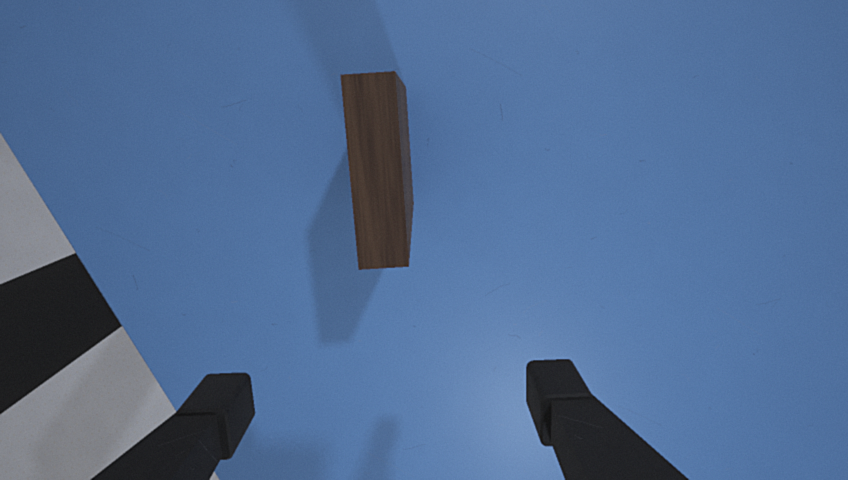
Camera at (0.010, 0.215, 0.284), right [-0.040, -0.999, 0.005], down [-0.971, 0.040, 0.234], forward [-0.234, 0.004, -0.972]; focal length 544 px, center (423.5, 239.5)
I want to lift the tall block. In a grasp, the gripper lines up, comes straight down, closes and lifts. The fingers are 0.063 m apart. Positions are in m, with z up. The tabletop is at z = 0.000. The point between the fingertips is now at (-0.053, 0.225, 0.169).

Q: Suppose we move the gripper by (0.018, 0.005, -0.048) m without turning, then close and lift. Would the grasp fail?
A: Yes.
